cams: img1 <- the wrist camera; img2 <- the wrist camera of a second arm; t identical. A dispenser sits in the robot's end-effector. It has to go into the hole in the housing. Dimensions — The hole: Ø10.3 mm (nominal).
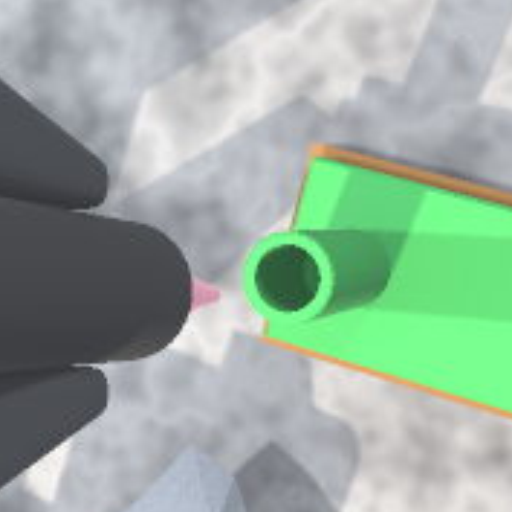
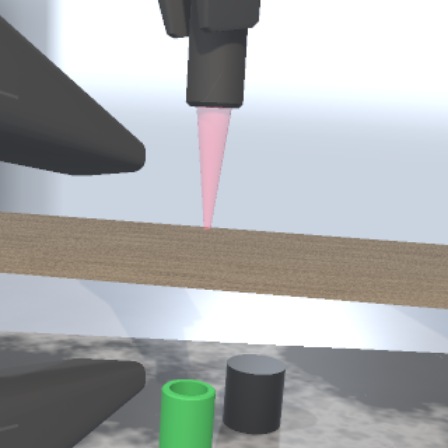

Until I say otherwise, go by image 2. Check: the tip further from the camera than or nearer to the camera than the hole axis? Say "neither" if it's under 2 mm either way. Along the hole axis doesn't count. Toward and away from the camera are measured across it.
neither

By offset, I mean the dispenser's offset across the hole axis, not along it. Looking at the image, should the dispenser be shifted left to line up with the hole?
Yes

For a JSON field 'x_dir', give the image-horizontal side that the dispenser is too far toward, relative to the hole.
right

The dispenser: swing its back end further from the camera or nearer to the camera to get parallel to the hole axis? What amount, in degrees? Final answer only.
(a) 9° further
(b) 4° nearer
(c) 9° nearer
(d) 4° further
b

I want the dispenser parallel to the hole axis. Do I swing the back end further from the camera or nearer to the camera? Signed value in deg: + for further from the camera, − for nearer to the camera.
-4
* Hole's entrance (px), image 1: (287, 278)
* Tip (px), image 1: (213, 295)
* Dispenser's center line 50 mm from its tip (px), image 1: (54, 287)
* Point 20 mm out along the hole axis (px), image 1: (250, 283)
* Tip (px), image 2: (207, 229)
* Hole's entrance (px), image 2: (188, 388)
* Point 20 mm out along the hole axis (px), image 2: (193, 316)
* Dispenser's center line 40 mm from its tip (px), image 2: (216, 66)
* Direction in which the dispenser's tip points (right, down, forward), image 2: [-0.05, 0.98, 0.19]
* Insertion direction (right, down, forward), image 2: [-0.05, 0.97, 0.25]
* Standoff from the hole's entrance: 43.1 mm
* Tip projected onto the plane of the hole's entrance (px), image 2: (196, 388)
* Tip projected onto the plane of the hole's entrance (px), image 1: (300, 281)
